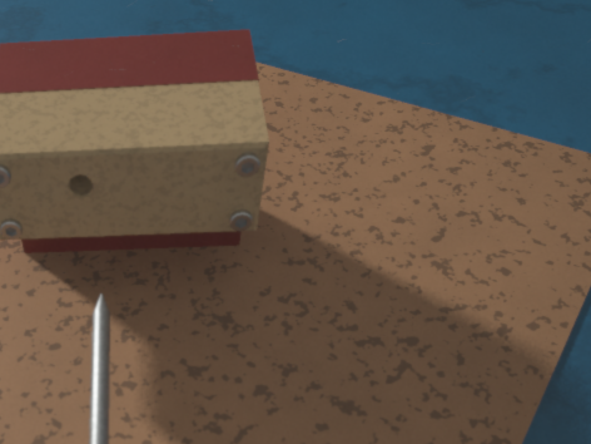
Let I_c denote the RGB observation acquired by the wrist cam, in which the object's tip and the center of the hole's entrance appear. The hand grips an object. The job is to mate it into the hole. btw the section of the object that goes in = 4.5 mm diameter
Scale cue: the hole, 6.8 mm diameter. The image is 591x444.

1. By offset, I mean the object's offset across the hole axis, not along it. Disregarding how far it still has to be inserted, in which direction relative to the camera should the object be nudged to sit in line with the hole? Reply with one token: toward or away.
toward
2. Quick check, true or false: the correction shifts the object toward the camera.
True
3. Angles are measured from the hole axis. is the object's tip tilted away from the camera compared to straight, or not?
no
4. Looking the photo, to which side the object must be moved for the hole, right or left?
Left
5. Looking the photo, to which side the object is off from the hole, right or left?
Right
